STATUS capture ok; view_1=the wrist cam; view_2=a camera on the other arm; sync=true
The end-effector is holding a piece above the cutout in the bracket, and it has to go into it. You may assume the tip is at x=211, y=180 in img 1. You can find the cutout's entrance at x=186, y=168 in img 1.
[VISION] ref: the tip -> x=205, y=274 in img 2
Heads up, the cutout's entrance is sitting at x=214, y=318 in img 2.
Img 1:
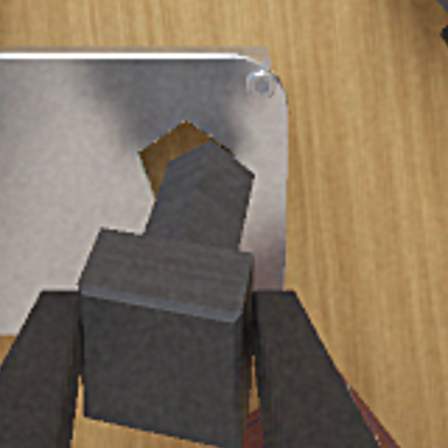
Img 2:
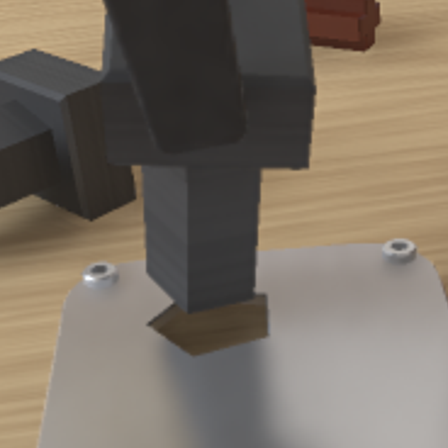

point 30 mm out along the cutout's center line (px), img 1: x=189, y=275
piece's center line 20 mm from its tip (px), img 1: x=189, y=260
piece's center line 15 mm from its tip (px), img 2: x=206, y=195
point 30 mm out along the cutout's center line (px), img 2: x=189, y=125
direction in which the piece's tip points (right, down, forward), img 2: [-0.10, 0.61, 0.78]
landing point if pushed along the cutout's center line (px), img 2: x=209, y=302
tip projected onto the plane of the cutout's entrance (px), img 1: x=210, y=165

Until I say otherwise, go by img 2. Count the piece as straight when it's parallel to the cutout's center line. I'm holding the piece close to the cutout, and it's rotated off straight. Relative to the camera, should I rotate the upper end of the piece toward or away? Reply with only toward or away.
away

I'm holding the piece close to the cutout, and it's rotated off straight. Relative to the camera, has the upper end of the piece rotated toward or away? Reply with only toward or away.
toward

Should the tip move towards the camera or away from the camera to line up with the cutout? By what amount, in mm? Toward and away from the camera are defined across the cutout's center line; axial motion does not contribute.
4.7 mm towards

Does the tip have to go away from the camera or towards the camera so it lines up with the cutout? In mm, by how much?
4.7 mm towards

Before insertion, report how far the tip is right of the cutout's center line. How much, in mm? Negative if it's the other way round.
-0.4

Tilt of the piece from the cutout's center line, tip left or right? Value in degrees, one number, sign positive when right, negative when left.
-6
